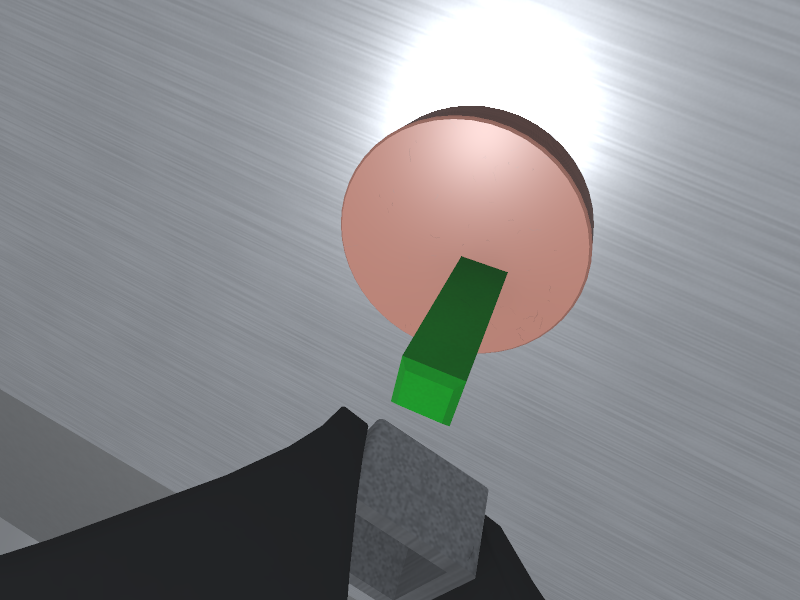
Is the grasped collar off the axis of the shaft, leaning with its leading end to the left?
yes

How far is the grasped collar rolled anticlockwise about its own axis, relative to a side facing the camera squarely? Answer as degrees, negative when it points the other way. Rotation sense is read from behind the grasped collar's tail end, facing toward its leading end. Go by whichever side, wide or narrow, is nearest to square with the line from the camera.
-20

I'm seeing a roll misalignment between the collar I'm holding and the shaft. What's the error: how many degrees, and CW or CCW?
20° CW

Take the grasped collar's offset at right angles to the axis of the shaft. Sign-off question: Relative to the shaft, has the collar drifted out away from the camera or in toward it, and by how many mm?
In toward the camera, 4 mm

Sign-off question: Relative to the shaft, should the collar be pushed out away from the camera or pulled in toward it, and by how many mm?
Out away from the camera, 4 mm
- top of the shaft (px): x=423, y=397
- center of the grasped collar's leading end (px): x=402, y=480
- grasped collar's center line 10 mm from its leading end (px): x=386, y=529
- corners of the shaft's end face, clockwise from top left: x=405, y=370, x=453, y=389, x=441, y=423, x=396, y=404
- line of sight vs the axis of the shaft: 46 degrees
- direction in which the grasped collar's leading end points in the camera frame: [0.29, -0.52, 0.81]
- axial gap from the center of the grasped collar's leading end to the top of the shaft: 25 mm
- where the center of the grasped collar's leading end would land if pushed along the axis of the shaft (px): x=441, y=392
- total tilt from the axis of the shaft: 4 degrees
